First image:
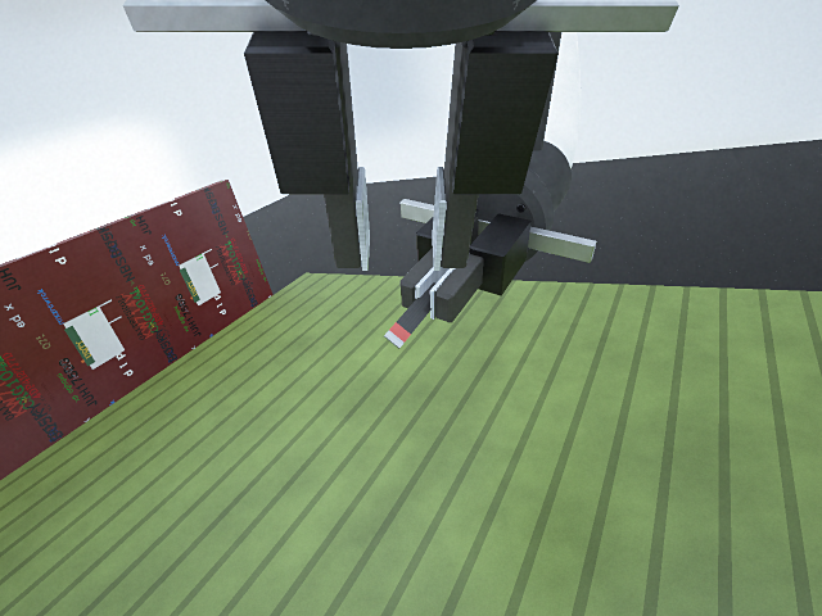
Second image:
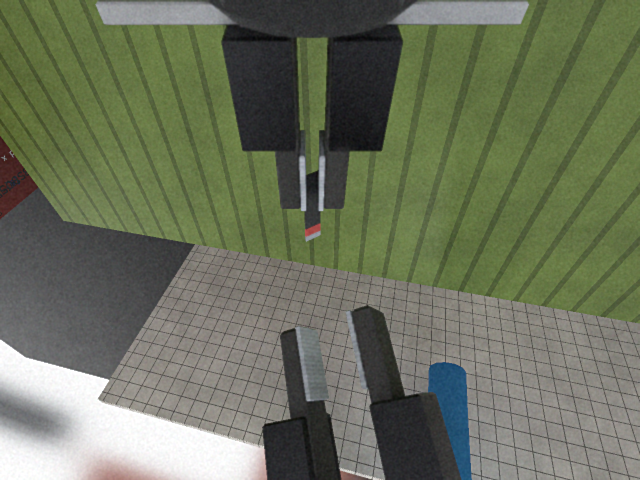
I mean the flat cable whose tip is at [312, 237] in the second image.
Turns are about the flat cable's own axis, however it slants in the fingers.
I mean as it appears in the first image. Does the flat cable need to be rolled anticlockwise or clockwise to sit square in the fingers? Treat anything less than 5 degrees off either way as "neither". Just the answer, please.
anticlockwise
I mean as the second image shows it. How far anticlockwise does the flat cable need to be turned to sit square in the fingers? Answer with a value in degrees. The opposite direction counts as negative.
-29
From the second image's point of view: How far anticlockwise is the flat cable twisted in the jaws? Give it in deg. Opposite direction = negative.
29
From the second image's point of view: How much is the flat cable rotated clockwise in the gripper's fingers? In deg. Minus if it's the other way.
-29
